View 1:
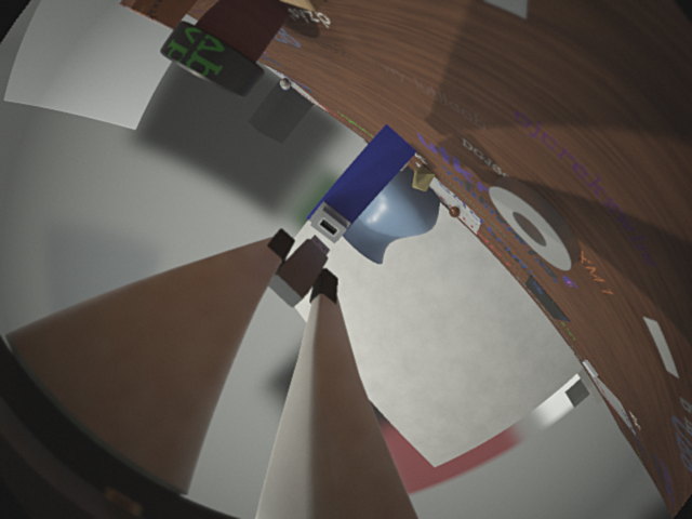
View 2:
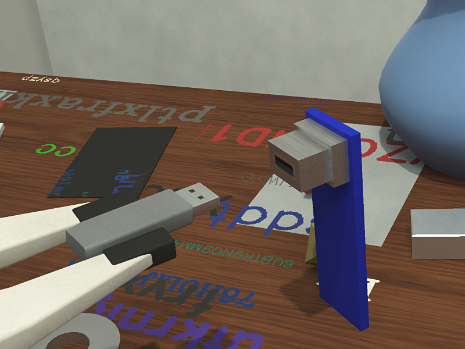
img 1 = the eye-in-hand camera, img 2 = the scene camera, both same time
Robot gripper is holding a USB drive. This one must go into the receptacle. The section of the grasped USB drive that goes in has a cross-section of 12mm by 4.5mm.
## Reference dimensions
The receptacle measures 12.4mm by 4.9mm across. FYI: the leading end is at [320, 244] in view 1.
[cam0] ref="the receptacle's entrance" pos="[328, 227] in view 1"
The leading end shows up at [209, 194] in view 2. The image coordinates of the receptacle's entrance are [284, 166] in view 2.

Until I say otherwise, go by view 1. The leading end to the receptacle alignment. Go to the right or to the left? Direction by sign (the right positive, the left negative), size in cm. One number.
0.21
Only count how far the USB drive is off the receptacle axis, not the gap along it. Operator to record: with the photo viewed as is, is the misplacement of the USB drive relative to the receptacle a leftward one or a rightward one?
Leftward
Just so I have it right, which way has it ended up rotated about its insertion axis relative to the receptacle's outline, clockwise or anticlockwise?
Clockwise
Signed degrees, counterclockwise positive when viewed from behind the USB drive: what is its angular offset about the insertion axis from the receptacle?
-5.5
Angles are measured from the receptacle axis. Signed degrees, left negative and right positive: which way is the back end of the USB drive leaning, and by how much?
-8.7°
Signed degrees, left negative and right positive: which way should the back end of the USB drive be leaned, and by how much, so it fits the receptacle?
+8.7°
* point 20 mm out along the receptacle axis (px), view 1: [326, 237]
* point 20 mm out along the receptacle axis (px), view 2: [237, 184]
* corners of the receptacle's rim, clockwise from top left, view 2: [274, 154], [292, 166], [293, 178], [275, 165]
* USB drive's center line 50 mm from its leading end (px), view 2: [83, 244]
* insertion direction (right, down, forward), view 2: [0.86, -0.33, 0.39]
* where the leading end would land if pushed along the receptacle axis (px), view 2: [286, 164]
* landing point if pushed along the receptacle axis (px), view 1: [325, 227]
